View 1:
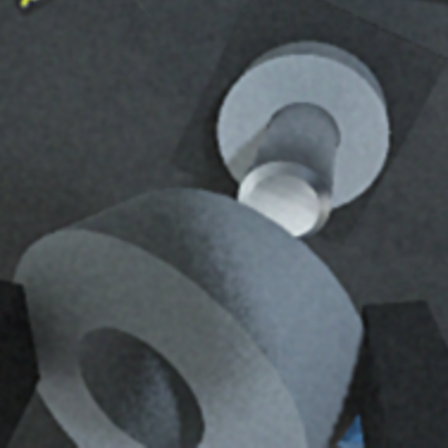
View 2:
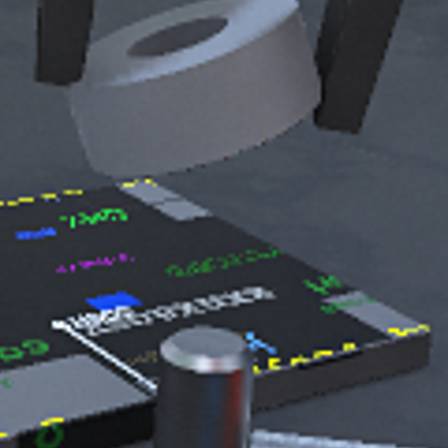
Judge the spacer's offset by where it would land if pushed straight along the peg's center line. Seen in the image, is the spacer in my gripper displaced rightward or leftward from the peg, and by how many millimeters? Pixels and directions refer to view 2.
Leftward, 3.6 mm
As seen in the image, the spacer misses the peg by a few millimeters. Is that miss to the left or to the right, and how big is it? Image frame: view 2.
To the left, 3.6 mm
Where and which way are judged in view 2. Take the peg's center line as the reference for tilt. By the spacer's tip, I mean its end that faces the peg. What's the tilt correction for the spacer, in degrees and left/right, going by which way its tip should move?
22° left
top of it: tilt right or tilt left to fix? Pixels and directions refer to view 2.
right
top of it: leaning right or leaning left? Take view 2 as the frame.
left
